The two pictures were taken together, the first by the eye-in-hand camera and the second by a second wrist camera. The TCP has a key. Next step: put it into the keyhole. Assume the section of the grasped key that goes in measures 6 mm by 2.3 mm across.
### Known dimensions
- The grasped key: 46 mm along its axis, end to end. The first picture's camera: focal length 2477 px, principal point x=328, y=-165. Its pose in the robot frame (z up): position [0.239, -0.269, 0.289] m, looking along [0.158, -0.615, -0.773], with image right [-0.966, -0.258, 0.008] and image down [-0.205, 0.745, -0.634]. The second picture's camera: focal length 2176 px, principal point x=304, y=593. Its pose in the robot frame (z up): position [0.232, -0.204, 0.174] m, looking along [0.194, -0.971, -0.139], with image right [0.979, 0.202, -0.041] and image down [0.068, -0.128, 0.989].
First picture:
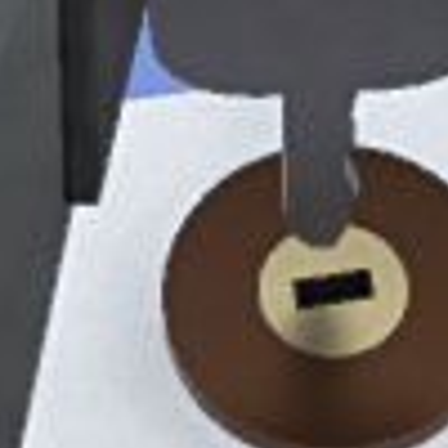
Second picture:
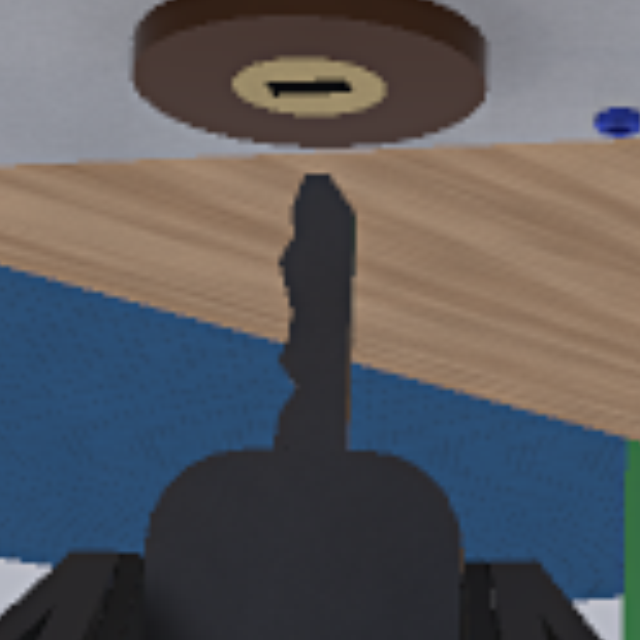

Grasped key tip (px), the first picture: x=322, y=235
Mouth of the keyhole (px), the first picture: x=333, y=289
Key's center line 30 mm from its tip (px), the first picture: x=323, y=11
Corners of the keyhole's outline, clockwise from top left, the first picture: x=290, y=280, x=369, y=267, x=376, y=298, x=296, y=310
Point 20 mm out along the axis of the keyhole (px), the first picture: x=336, y=157
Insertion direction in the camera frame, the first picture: [-0.01, 0.63, 0.77]
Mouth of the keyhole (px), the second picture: x=309, y=87
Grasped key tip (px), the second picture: x=318, y=177
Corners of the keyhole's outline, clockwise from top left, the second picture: x=264, y=82, x=345, y=78, x=353, y=91, x=273, y=95
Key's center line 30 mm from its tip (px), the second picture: x=304, y=553
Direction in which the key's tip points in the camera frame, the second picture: [0.04, -0.99, 0.13]
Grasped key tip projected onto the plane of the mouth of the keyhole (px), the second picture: x=322, y=91
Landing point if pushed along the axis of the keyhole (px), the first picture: x=321, y=280

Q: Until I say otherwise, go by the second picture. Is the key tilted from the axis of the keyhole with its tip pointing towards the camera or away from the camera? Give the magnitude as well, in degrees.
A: Towards, 0.8 degrees

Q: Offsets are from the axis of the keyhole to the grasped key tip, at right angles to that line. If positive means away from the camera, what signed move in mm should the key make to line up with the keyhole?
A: -0.7 mm
